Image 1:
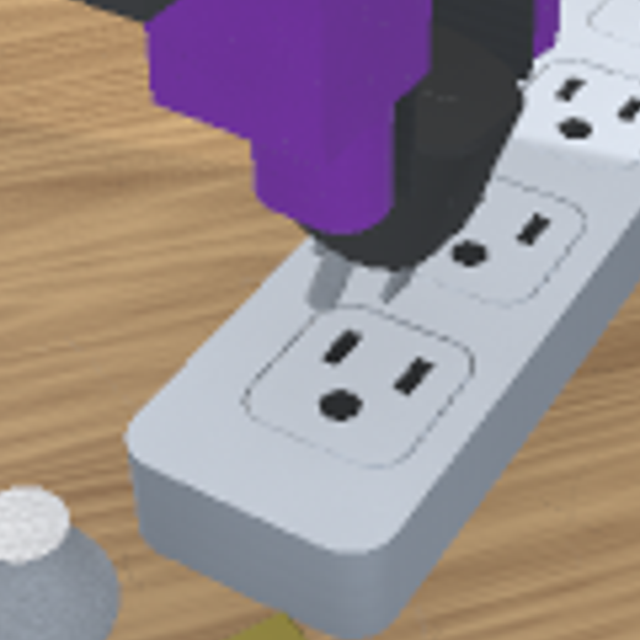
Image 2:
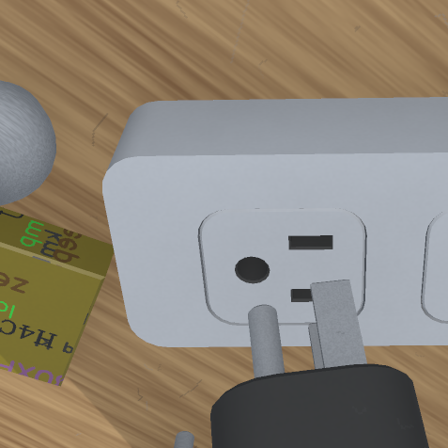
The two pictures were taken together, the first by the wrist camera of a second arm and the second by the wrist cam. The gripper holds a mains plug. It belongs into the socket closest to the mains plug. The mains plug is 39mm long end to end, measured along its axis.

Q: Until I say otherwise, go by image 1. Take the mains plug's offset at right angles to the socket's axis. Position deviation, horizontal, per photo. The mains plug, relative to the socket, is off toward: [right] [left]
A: Left
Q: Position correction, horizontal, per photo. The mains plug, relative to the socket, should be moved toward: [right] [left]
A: Right
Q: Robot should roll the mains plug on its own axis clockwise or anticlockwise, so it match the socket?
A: anticlockwise
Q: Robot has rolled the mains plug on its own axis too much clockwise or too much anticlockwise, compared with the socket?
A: clockwise
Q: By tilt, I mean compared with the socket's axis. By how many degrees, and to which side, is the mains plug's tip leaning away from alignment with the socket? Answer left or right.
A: 18 degrees, left
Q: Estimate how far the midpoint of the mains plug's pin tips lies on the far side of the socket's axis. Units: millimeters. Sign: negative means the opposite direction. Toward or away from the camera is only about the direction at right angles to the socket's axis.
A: 5.1
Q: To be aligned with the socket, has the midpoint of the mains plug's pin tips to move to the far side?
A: No
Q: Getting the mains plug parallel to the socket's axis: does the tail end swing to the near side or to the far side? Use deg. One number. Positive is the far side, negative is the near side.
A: 1
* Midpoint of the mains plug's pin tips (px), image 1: [341, 285]
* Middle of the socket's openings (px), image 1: [360, 381]
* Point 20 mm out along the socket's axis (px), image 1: [359, 282]
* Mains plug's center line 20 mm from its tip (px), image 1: [385, 185]
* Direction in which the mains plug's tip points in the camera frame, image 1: [-0.32, 0.70, 0.64]
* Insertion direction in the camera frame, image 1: [0.00, 0.75, 0.66]
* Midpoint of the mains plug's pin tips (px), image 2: [297, 306]
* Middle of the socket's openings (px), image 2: [283, 269]
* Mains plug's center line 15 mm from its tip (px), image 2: [310, 391]
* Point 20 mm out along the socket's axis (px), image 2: [279, 349]
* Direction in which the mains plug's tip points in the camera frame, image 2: [-0.14, -0.75, 0.65]
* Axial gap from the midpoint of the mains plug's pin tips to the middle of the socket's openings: 15.1 mm
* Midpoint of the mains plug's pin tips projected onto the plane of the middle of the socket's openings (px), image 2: [298, 248]
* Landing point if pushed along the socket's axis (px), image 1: [342, 358]
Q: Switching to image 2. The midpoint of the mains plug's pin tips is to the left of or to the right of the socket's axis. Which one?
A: Right
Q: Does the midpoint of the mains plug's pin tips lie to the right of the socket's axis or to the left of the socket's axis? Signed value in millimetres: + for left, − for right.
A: -2.6
